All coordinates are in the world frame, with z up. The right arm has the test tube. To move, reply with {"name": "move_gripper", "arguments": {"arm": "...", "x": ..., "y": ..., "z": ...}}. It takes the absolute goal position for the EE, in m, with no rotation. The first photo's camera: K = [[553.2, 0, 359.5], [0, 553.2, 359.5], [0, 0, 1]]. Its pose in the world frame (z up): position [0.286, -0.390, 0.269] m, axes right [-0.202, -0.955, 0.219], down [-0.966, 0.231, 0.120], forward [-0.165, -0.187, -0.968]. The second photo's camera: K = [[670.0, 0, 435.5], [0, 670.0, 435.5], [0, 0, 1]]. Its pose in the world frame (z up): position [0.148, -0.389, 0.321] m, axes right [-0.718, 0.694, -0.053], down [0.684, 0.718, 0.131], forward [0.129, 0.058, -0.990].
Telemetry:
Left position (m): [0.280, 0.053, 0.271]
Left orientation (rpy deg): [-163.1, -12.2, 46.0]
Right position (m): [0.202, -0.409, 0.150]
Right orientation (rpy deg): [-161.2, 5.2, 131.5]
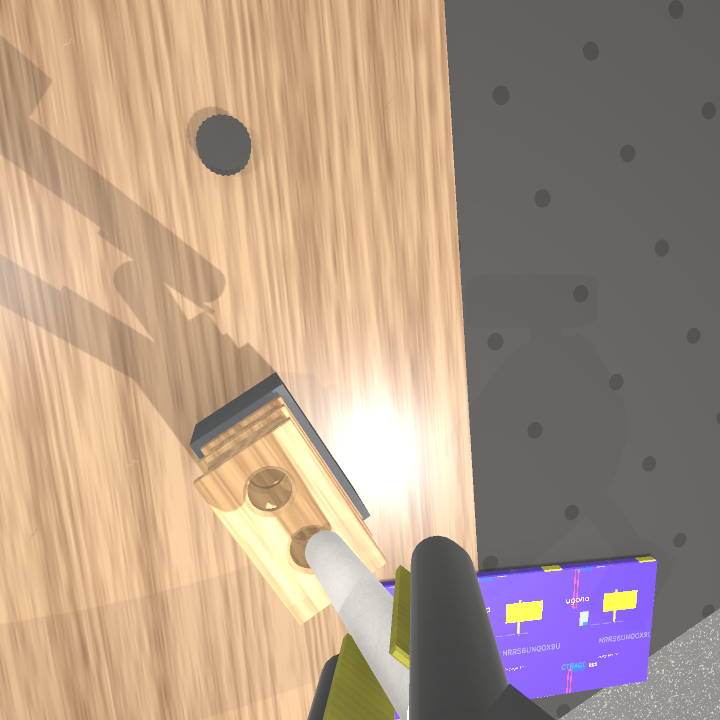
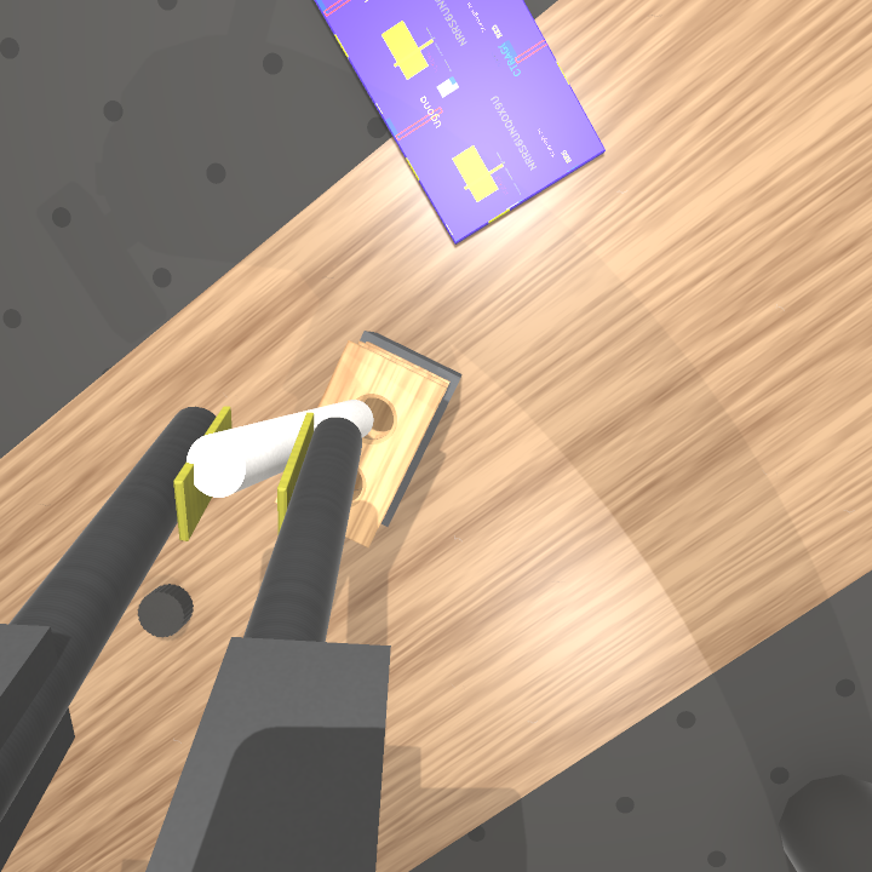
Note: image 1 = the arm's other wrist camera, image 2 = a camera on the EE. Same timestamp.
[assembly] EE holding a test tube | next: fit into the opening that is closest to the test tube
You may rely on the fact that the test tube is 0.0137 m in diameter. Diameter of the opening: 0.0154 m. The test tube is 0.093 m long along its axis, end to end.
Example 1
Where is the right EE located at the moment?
[0.202, -0.409, 0.150]
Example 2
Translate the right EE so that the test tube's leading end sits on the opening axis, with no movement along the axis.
{"name": "move_gripper", "arguments": {"arm": "right", "x": 0.199, "y": -0.405, "z": 0.150}}
